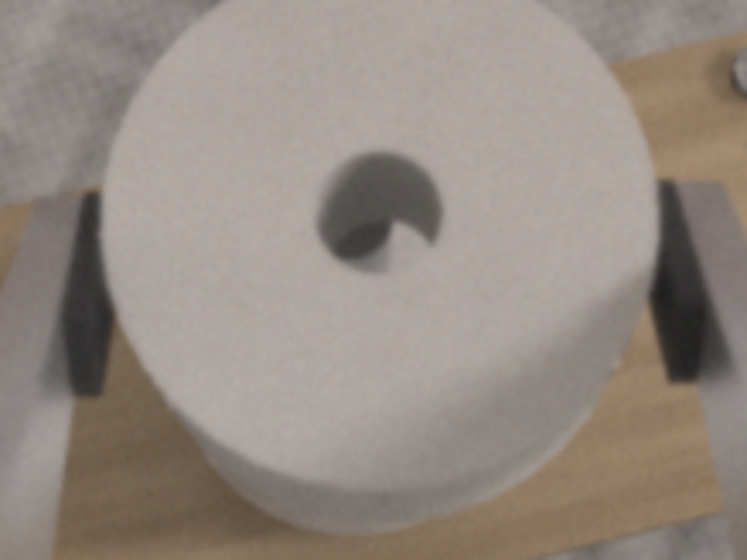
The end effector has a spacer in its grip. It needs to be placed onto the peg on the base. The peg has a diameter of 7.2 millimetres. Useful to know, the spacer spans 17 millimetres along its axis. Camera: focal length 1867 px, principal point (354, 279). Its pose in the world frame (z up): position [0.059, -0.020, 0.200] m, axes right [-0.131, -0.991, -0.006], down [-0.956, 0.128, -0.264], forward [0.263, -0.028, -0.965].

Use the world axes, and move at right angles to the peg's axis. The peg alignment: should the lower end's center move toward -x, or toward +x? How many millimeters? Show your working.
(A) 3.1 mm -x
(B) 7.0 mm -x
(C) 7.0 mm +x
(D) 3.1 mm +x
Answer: Move to the right ≈ -2.6 mm, along [-0.13, -0.99, 0.00]
Move away from the viewer ≈ 6.7 mm, along [0.99, -0.13, 0.00]
x: -2.6 × -0.13 + 6.7 × 0.99 = 7.0 mm
So: C
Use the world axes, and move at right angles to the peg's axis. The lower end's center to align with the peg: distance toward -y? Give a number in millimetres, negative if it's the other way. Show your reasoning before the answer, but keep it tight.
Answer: Move to the right ≈ -2.6 mm, along [-0.13, -0.99, 0.00]
Move away from the viewer ≈ 6.7 mm, along [0.99, -0.13, 0.00]
y: -2.6 × -0.99 + 6.7 × -0.13 = 1.7 mm
So: -1.7
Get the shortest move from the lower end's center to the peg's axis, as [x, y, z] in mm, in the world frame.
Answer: [6.9, 1.7, 0.0]
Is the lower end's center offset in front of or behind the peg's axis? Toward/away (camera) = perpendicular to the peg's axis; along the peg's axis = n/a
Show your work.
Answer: Lower end at (382, 275), peg at (349, 217)
Gap along the axis ≈ 6.6 mm
Pushed straight on, it lands at (381, 297)
Its miss has a component of 79.6 px toward the viewer
Scale that way ≈ 11.97 px/mm
Offset = 79.6 / 11.97 = 6.6 mm
So: in front
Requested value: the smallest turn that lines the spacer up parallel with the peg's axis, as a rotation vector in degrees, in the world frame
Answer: [1, 0, 0]
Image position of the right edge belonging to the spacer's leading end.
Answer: (630, 273)
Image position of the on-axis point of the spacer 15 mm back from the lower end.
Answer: (379, 219)
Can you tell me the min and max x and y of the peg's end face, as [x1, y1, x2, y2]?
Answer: [305, 175, 393, 260]
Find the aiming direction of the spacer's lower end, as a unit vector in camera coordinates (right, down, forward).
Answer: [0.03, 0.26, 0.97]
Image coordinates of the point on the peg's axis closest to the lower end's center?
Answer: (348, 192)
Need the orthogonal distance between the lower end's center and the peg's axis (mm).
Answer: 7.1 mm
